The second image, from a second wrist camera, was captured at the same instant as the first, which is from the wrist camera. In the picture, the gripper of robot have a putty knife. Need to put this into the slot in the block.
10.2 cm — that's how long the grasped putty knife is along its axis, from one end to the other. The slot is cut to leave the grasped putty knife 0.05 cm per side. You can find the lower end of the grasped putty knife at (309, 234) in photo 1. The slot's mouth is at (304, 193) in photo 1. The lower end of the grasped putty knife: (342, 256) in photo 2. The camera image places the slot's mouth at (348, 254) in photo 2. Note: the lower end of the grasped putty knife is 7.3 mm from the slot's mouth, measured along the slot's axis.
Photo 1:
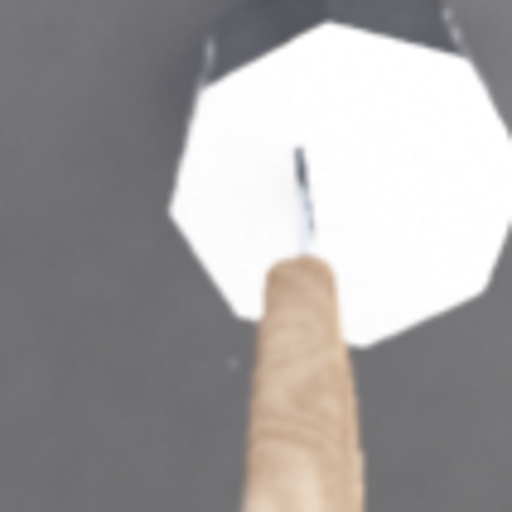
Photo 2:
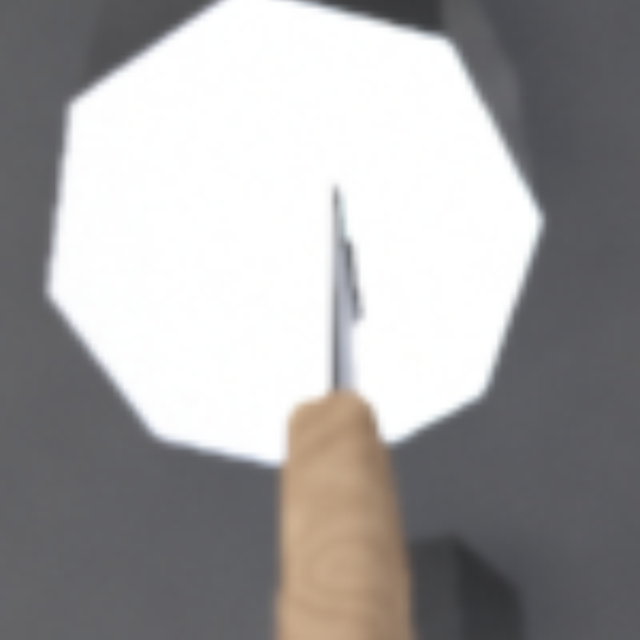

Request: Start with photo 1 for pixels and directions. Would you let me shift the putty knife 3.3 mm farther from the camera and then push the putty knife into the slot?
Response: No. That move goes the wrong way. Swing the putty knife's back end 6° farther from the camera, pivoting on its tip. Shift the putty knife 3.3 mm closer to the camera. Then slide it straight in.
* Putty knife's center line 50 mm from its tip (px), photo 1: (310, 390)
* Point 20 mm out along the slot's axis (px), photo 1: (306, 253)
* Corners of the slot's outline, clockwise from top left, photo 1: (291, 145), (305, 143), (317, 241), (303, 242)
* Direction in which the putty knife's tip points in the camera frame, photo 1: [0.04, -0.27, 0.96]
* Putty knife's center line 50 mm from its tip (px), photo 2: (349, 582)
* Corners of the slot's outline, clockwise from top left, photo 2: (327, 180), (347, 177), (368, 323), (349, 326)
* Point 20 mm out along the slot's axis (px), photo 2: (347, 347)
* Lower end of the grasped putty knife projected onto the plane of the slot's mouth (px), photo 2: (342, 225)
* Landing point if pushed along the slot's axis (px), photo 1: (308, 213)

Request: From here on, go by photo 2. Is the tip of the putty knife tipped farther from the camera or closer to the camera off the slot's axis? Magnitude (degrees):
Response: Closer, 6°

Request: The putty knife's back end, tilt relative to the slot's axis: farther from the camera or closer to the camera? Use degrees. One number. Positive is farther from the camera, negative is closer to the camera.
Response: 6
